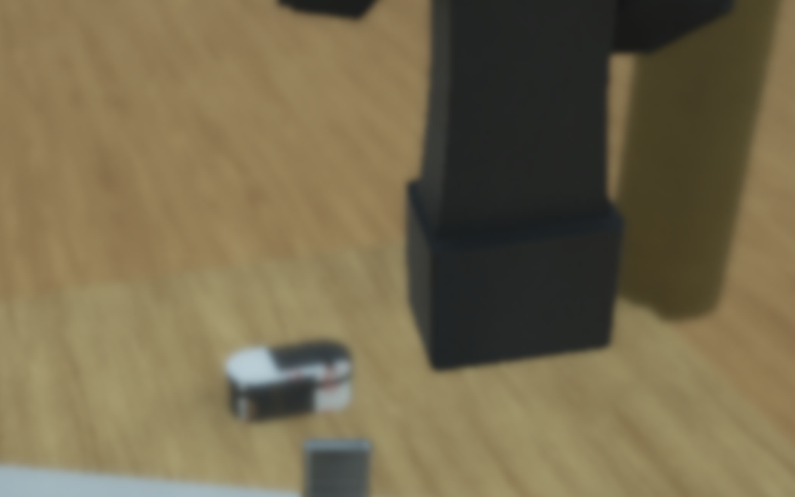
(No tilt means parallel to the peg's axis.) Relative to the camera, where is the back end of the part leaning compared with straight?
Toward the camera

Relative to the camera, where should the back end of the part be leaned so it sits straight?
Away from the camera

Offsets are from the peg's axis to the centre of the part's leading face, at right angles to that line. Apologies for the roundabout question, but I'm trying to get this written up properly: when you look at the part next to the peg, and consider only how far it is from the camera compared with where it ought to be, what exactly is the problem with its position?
It's too far from the camera

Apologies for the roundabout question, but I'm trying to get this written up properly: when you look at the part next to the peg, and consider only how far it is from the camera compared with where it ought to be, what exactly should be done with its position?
Move it closer to the camera

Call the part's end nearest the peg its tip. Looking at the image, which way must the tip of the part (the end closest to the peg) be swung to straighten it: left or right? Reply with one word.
left

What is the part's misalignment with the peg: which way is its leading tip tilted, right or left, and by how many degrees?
Right, 3 degrees

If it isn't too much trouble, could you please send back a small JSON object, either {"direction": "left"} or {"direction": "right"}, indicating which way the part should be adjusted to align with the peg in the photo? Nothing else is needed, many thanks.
{"direction": "left"}

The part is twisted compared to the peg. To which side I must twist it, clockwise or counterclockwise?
Clockwise

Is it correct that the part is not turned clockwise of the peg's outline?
Yes

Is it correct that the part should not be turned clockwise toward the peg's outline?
No
